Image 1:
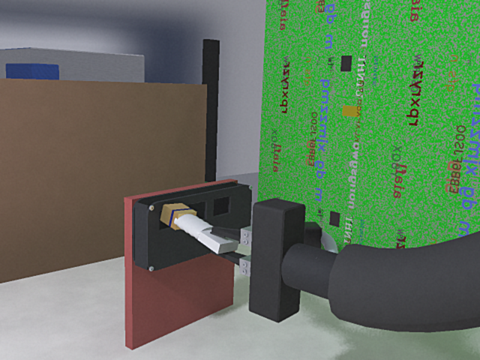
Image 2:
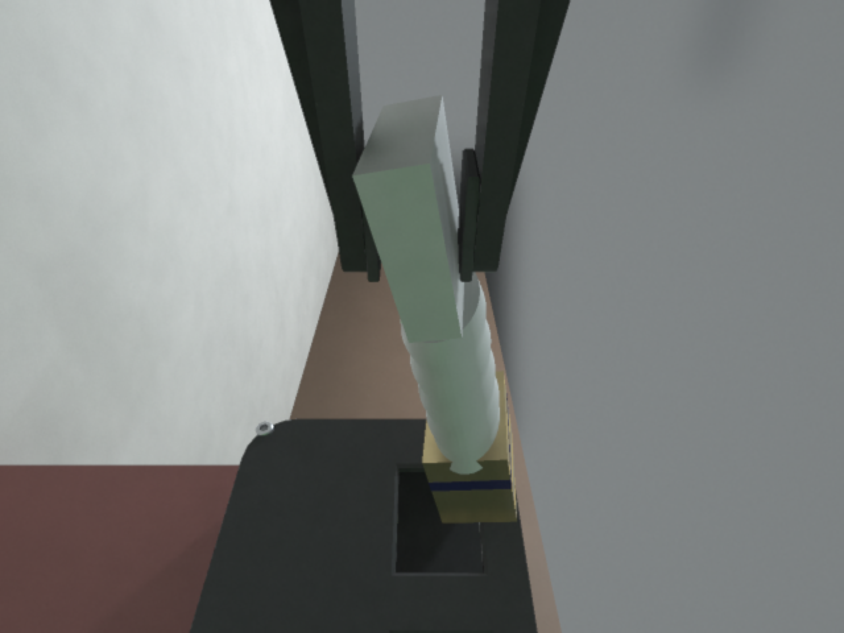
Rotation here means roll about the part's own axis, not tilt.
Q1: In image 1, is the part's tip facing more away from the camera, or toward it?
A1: away
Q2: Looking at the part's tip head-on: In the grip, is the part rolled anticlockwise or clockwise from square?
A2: anticlockwise
